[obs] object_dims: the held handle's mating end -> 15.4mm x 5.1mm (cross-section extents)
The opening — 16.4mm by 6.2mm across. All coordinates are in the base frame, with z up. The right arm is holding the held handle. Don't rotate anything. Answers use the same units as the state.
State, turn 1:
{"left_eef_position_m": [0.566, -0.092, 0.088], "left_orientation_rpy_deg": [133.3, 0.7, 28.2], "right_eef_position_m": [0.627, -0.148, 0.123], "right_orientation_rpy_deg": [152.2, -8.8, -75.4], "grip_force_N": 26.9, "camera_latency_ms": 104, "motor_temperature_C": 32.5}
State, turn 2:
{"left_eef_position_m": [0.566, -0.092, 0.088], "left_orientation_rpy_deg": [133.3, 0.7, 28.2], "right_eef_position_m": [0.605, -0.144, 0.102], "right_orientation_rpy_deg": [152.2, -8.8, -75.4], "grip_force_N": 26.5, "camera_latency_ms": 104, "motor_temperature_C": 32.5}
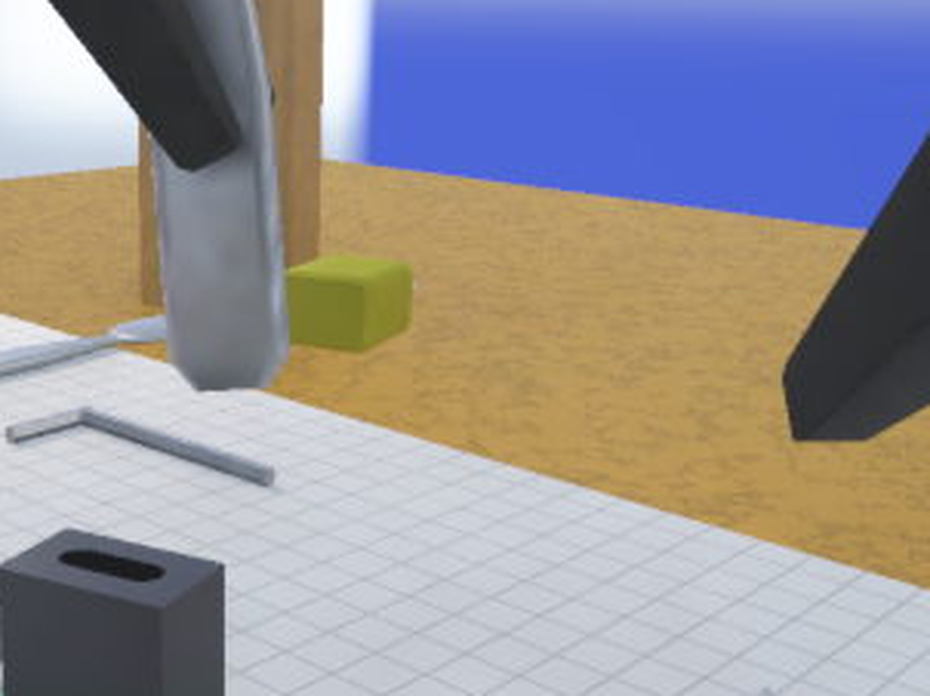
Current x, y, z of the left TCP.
[0.566, -0.092, 0.088]
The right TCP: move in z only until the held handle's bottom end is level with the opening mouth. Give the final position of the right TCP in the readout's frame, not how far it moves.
[0.605, -0.144, 0.074]
